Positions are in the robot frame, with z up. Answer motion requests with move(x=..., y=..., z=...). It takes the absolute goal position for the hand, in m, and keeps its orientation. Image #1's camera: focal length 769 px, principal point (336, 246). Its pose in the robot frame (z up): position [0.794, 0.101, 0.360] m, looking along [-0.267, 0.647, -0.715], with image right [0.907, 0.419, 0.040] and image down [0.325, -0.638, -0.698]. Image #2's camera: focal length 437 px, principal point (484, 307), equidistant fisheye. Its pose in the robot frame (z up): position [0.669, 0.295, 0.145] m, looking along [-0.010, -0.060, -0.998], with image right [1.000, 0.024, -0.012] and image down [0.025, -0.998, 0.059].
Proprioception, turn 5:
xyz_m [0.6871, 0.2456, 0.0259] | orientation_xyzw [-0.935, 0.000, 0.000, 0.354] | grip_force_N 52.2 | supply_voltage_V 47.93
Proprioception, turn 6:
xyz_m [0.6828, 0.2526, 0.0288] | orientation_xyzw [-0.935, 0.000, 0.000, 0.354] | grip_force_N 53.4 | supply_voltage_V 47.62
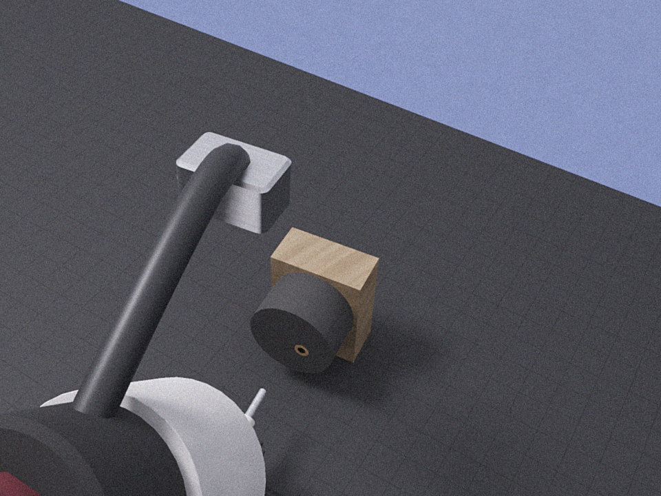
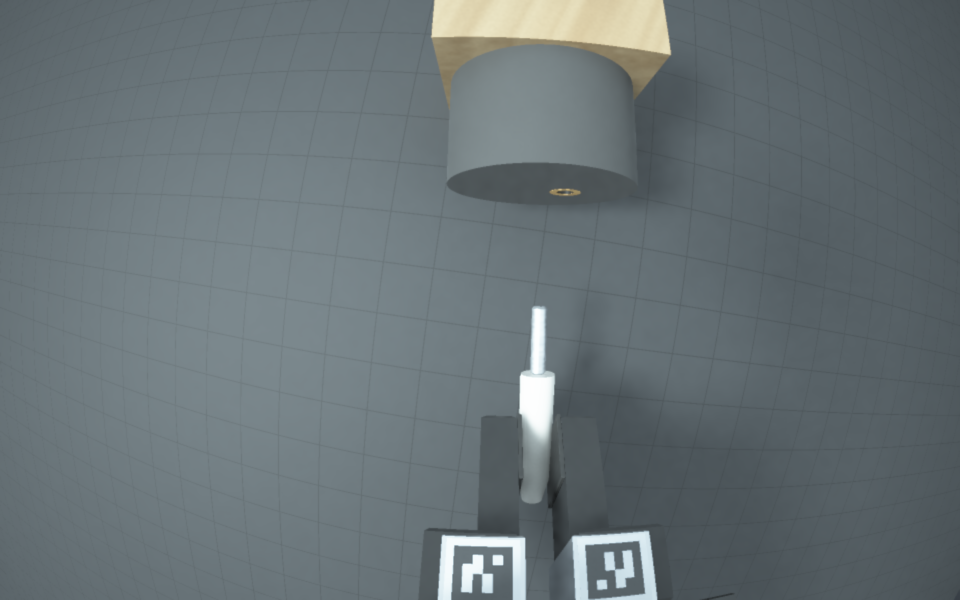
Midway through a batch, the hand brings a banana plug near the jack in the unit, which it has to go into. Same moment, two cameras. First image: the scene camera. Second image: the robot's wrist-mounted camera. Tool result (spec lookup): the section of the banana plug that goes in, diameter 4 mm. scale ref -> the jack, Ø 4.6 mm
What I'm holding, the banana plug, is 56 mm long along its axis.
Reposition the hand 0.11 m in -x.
move(x=0.5728, y=0.2526, z=0.0288)

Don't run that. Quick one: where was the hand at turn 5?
[0.6871, 0.2456, 0.0259]
